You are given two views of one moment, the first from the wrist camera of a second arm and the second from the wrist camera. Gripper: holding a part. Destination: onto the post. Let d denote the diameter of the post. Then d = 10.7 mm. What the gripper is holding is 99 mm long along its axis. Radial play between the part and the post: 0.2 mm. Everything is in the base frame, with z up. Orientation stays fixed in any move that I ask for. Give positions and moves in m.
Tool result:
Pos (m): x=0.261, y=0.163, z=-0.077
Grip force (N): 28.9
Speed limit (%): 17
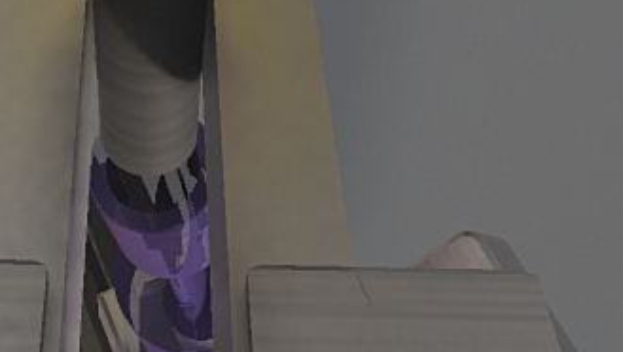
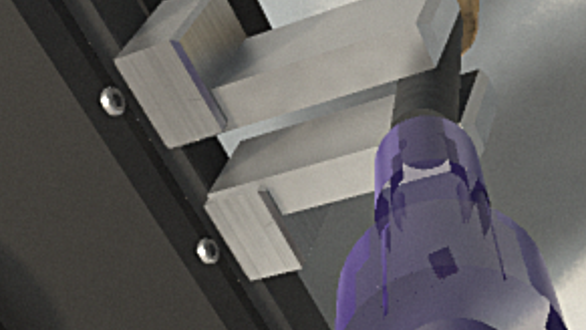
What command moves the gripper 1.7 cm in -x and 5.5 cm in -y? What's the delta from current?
x=-0.017, y=-0.055, z=0.000
